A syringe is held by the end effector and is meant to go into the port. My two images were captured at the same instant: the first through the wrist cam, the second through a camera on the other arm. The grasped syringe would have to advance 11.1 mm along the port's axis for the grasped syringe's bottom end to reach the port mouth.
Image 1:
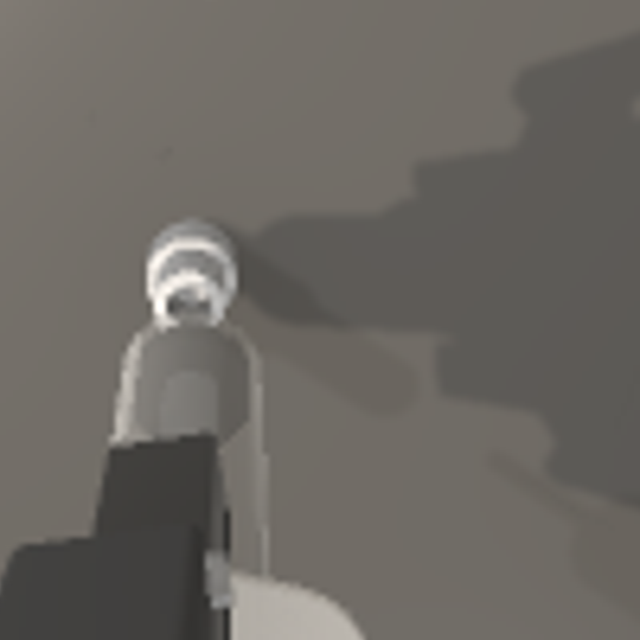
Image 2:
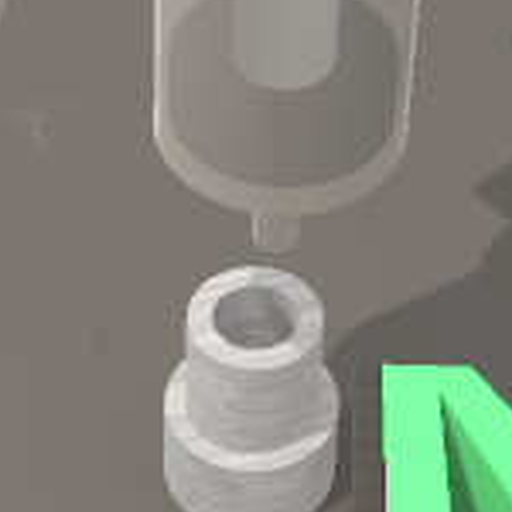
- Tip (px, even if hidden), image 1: (194, 337)
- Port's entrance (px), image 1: (189, 305)
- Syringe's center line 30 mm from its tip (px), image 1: (189, 420)
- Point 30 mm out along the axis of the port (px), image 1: (184, 380)
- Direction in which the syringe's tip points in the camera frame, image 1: [0.00, -0.39, 0.92]
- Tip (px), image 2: (275, 235)
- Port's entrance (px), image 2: (255, 317)
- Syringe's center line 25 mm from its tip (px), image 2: (285, 28)
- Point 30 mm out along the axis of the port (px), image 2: (264, 77)
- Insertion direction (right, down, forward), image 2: [-0.05, 0.79, 0.61]
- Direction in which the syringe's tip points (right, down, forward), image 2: [-0.06, 0.79, 0.61]
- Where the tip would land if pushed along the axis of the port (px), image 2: (271, 320)
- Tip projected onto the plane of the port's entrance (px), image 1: (195, 311)
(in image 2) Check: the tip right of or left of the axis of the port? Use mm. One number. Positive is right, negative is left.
1
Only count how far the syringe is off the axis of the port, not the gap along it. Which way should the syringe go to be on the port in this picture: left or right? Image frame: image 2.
left
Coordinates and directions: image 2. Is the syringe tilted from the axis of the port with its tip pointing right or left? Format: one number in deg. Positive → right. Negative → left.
0
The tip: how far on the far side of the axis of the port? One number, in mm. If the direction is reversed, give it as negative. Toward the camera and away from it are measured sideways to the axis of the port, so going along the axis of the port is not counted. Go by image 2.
0
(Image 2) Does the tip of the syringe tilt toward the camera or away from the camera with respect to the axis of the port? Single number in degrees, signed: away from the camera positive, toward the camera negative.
0
